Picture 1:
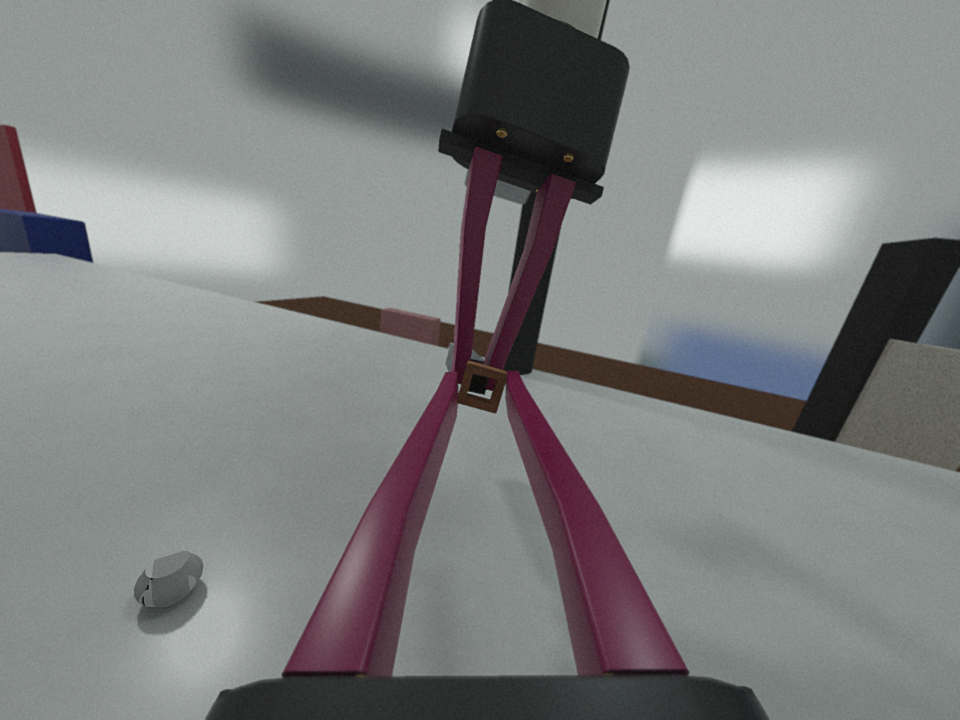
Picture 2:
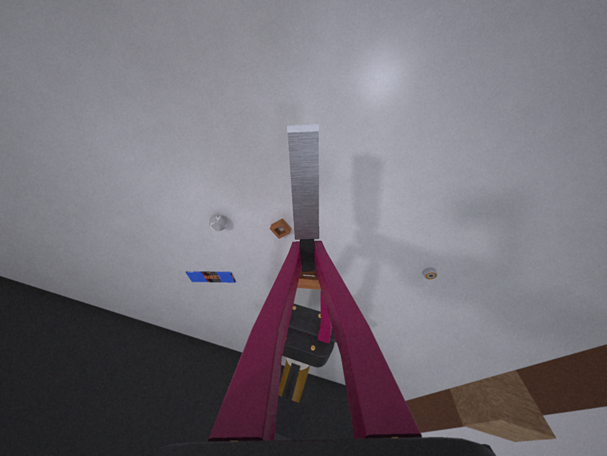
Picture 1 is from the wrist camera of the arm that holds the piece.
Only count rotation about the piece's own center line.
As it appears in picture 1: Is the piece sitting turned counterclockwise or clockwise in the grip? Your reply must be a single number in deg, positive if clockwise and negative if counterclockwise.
16.5
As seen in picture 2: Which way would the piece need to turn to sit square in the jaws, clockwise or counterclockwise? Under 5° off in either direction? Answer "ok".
Clockwise
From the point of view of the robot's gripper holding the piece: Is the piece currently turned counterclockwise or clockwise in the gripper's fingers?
Clockwise
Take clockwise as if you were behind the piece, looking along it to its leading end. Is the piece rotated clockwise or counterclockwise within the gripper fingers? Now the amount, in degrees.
Clockwise, 16.5°
